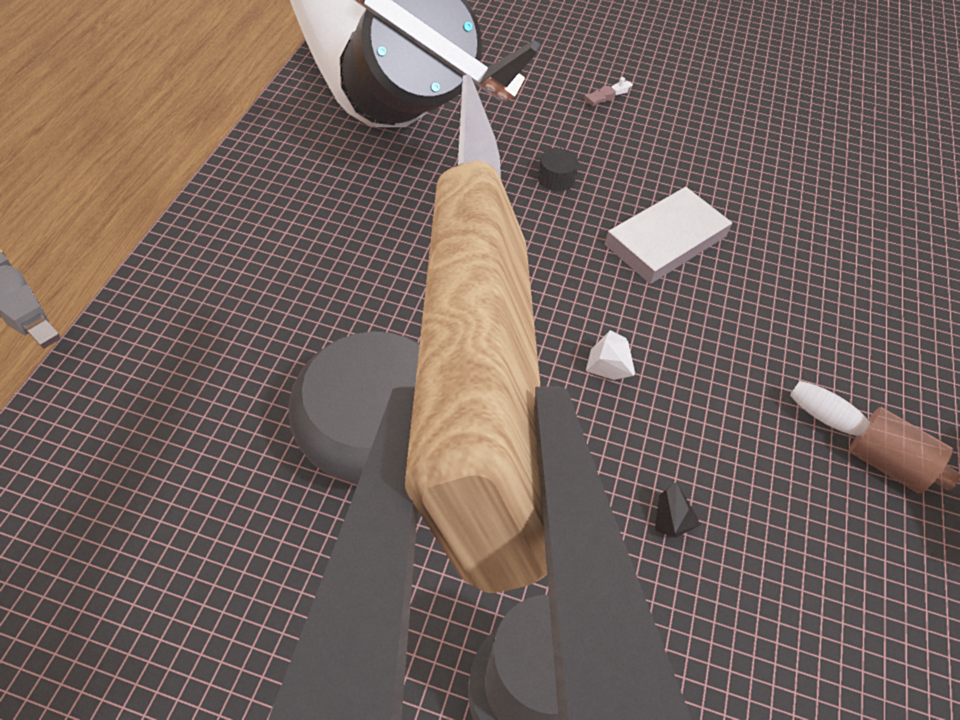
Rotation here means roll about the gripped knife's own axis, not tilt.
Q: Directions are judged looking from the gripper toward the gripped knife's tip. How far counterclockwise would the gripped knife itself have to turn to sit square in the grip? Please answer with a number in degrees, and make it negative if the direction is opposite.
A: -21
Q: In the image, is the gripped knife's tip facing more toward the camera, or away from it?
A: away
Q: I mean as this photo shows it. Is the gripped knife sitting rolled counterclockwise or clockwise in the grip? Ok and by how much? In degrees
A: counterclockwise, 21°
